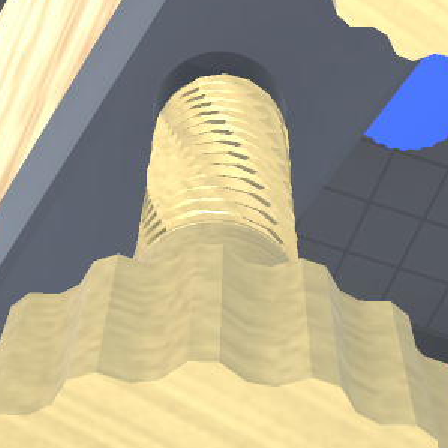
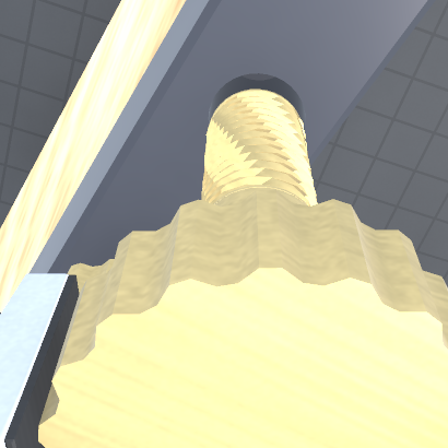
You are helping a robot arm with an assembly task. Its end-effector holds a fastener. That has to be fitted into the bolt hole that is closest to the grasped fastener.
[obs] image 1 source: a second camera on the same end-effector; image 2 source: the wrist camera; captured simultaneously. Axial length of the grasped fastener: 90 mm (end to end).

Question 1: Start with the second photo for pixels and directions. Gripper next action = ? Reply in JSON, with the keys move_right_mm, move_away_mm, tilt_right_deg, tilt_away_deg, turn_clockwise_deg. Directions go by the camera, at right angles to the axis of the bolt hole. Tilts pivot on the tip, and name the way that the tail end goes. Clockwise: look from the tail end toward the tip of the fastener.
{"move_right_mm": 0.2, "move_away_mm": 0.2, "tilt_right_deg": -2, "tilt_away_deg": 2, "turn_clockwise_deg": 0}
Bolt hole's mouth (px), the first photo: (219,117)
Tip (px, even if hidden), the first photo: (221,135)
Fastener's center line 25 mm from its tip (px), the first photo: (217,215)
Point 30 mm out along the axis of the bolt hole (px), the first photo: (221,202)
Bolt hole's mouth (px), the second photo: (257,120)
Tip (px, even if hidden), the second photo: (255,133)
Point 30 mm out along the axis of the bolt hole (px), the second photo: (255,187)
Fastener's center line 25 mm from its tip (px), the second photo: (257,188)
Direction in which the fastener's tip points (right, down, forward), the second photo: [-0.02, -0.54, 0.84]
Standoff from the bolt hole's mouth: 7 mm
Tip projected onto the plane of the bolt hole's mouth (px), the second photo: (256,119)
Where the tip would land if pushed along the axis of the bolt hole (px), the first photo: (220,118)
